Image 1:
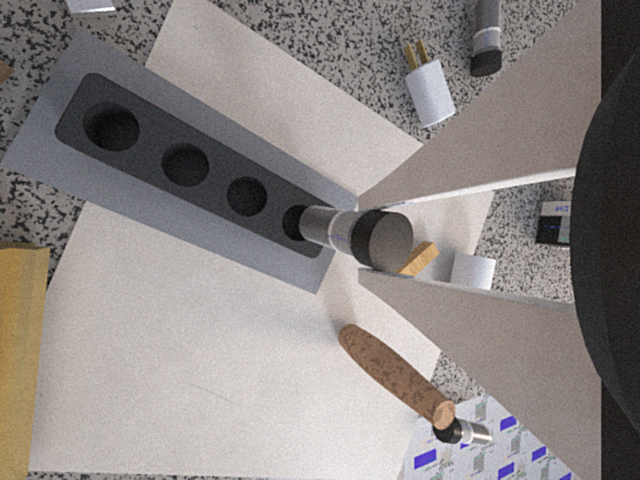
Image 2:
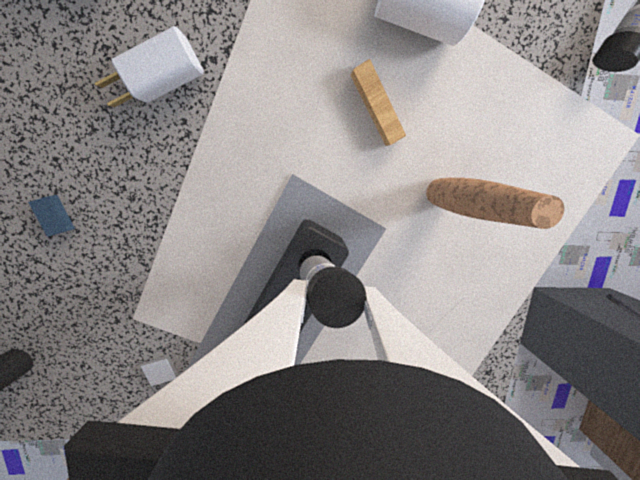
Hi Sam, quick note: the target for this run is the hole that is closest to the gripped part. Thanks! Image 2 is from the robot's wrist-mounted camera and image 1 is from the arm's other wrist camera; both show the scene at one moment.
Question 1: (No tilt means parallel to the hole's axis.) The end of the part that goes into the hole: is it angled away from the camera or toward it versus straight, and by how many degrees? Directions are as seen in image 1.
Toward the camera, 10.5°

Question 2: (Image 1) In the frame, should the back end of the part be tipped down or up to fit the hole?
up

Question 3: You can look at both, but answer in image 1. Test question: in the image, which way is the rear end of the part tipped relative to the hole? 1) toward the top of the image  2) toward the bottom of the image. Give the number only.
2

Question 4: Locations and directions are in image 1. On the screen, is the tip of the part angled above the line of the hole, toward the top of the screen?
Yes

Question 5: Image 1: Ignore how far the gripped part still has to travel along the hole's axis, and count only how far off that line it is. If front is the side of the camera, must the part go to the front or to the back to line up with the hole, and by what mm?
To the front, 2.2 mm.

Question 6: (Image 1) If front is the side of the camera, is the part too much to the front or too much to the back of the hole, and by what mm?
Too much to the back, 2.2 mm.
